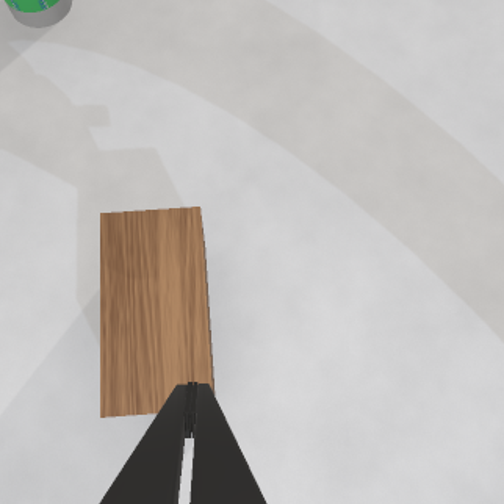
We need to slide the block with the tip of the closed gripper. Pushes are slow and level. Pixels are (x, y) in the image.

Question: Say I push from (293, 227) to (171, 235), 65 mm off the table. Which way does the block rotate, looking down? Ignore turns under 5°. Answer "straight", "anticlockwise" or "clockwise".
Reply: anticlockwise
